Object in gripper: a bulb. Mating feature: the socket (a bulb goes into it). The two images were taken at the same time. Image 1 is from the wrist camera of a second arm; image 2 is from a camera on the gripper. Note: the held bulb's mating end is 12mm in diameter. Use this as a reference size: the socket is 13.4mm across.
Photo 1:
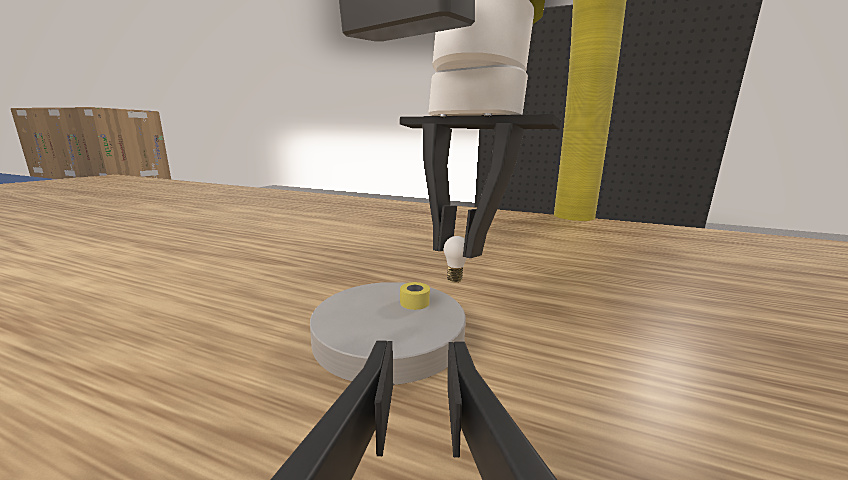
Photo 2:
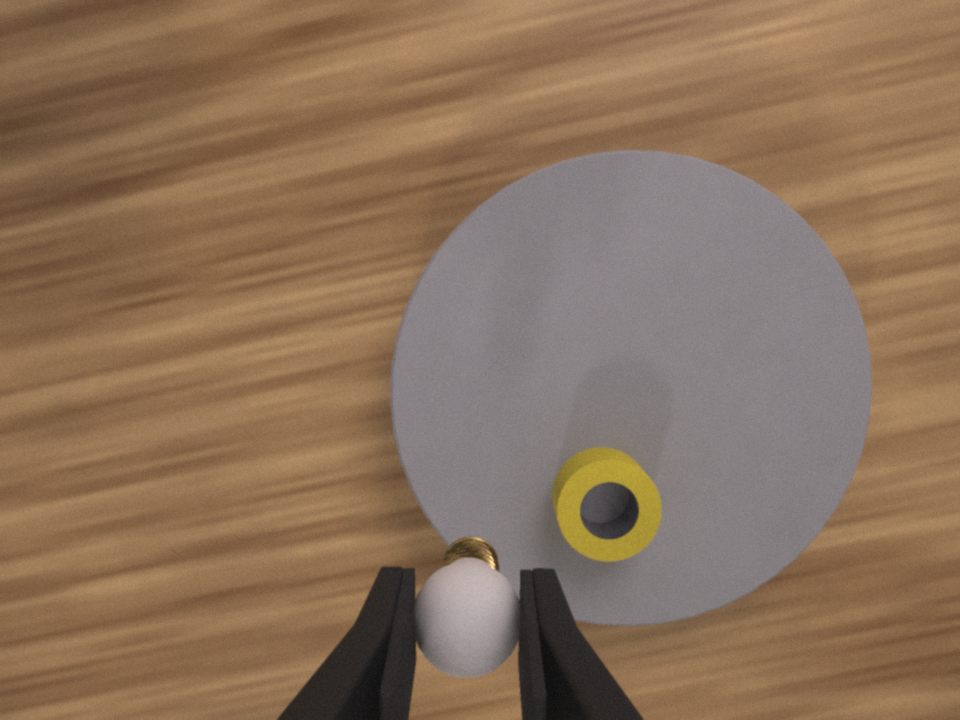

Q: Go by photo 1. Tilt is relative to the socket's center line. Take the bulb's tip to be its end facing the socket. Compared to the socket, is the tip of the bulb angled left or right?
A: Left.
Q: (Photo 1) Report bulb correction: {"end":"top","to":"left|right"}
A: {"end":"top","to":"left"}
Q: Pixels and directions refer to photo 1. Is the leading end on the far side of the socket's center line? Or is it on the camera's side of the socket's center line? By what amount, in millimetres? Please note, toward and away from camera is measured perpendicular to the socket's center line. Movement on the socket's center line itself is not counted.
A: 10 mm to the camera's side
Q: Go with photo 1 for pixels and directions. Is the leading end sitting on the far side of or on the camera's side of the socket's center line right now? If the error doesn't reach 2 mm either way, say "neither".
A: camera's side
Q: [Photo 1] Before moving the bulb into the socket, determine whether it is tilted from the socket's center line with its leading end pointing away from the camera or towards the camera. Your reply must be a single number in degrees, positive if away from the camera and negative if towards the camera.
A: -2
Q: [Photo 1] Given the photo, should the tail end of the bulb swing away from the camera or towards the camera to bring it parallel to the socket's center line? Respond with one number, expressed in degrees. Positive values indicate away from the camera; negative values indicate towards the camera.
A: -2
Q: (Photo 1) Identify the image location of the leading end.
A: (454, 280)
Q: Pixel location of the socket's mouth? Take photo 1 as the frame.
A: (415, 288)
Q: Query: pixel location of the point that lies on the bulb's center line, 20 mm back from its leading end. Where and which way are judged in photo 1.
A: (456, 255)
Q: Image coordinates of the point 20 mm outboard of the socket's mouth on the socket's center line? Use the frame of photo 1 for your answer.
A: (415, 264)
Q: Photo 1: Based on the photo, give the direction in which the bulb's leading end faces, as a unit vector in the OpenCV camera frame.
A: [-0.05, 0.96, 0.26]
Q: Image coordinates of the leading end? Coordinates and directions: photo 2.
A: (471, 561)
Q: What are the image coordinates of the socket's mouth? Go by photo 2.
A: (609, 510)
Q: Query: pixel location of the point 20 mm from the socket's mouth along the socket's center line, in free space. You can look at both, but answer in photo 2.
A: (626, 541)
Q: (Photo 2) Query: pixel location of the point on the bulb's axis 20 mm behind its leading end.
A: (468, 605)
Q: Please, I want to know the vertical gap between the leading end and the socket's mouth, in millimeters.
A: 12
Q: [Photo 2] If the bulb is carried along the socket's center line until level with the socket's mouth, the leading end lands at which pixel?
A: (472, 542)
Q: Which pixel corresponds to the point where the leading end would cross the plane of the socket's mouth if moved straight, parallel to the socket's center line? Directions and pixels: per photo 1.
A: (453, 294)
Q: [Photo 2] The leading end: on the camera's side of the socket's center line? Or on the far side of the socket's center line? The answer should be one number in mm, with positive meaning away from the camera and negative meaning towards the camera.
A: 0
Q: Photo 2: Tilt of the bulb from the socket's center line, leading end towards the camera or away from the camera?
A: towards
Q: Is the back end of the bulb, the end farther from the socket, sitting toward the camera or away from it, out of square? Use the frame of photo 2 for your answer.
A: Away from it
